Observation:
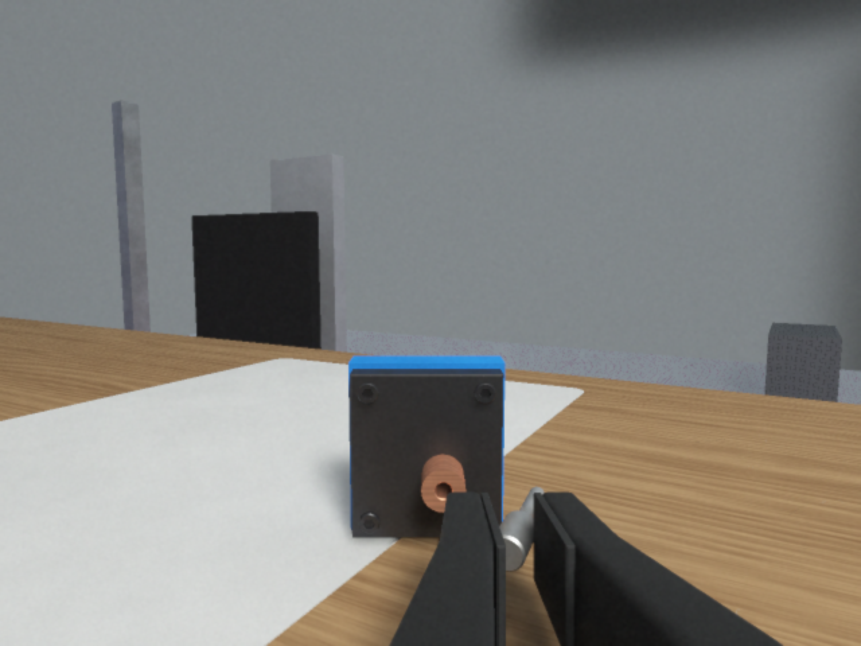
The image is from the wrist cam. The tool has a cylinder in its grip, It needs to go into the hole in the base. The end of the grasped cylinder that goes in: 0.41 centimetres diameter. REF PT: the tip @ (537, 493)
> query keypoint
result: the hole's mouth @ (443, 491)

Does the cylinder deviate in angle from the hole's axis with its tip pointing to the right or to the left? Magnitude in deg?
20 degrees right
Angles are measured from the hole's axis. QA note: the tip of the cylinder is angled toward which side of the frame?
Right
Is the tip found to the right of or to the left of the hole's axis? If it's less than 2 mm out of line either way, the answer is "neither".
right
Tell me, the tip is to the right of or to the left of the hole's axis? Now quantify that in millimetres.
24.8 mm right
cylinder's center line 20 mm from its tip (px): (521, 524)
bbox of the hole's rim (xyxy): [435, 482, 452, 499]
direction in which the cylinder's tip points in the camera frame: [0.35, -0.11, 0.93]
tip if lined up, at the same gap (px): (444, 502)
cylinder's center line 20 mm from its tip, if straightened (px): (551, 526)
